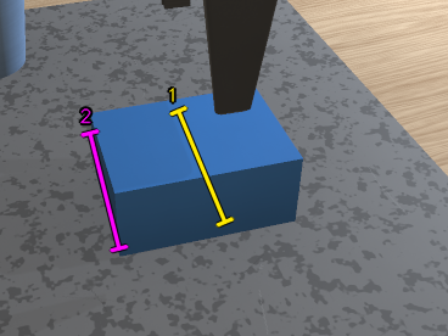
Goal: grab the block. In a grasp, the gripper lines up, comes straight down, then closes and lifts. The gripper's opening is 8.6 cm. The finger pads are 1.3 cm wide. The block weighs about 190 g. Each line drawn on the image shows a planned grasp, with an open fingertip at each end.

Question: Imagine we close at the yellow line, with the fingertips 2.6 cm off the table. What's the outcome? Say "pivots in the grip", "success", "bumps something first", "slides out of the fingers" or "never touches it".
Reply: success
